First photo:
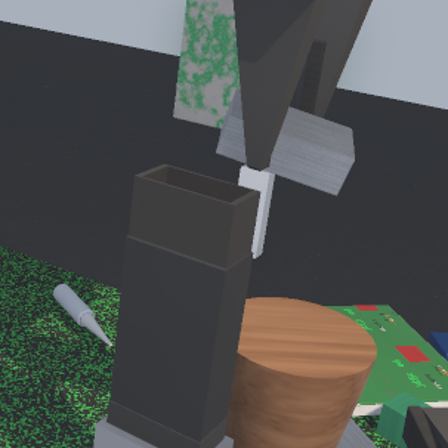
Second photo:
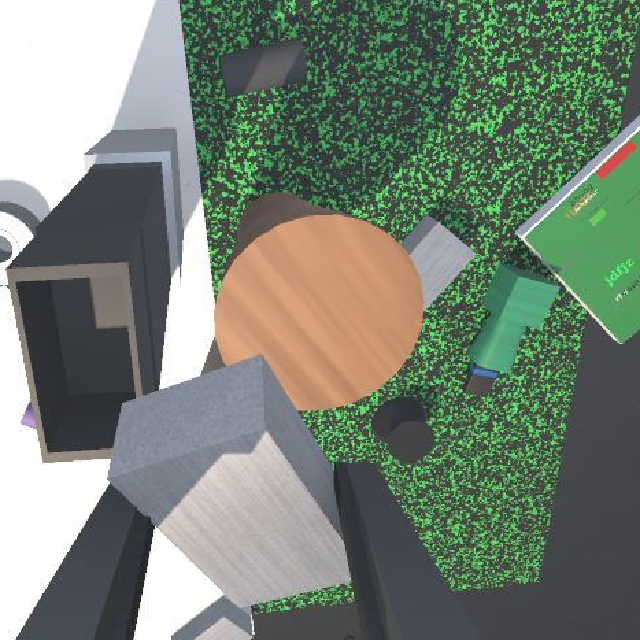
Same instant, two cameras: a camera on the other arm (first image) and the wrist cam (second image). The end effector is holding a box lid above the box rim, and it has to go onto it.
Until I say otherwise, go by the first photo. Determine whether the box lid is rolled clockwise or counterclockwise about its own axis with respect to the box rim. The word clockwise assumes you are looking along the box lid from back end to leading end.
Counterclockwise
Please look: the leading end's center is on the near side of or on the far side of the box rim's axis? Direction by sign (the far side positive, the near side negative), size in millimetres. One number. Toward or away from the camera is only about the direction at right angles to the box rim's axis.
17.9
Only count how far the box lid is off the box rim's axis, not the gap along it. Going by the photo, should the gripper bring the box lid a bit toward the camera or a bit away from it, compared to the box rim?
A bit toward the camera, 17.9 mm.
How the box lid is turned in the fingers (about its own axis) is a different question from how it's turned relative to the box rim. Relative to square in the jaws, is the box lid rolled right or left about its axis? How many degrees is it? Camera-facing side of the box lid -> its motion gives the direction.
Right, 25.3 degrees
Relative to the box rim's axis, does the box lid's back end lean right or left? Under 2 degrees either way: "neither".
Right
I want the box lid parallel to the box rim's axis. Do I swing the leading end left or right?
Right
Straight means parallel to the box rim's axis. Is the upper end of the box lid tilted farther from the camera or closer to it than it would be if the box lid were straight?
closer
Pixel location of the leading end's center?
(277, 158)
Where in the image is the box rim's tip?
(197, 183)
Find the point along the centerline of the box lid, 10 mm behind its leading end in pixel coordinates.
(288, 132)
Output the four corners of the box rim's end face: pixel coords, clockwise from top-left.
(134, 175), (164, 163), (260, 191), (234, 205)
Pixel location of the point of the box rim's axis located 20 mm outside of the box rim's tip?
(205, 121)
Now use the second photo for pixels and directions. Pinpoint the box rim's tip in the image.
(82, 369)
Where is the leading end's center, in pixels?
(248, 456)
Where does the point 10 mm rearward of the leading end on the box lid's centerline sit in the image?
(249, 509)
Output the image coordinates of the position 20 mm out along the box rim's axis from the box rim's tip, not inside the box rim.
(57, 440)
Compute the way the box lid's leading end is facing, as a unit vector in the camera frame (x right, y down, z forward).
[-0.01, -0.62, 0.78]
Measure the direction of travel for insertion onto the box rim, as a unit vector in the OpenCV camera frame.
[-0.08, -0.38, 0.92]
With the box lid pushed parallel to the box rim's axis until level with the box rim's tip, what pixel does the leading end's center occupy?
(245, 434)
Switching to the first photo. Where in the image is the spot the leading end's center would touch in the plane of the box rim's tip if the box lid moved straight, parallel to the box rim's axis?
(274, 177)
